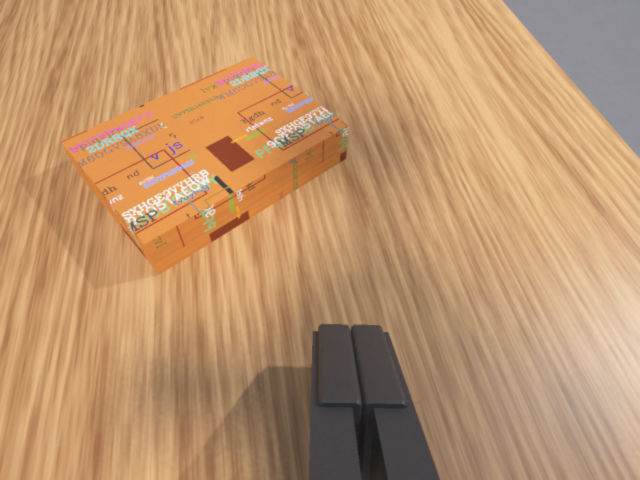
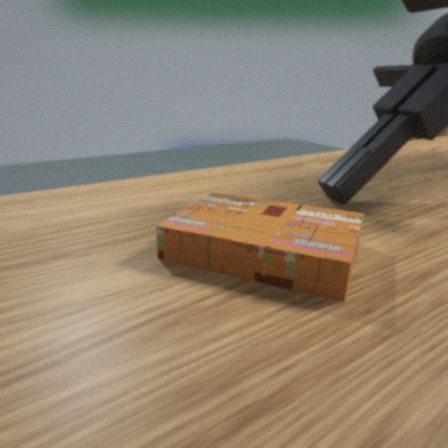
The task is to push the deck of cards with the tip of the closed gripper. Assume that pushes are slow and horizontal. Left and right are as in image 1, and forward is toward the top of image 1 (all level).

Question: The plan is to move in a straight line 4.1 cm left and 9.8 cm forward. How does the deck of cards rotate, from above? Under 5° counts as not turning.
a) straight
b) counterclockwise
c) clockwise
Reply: b
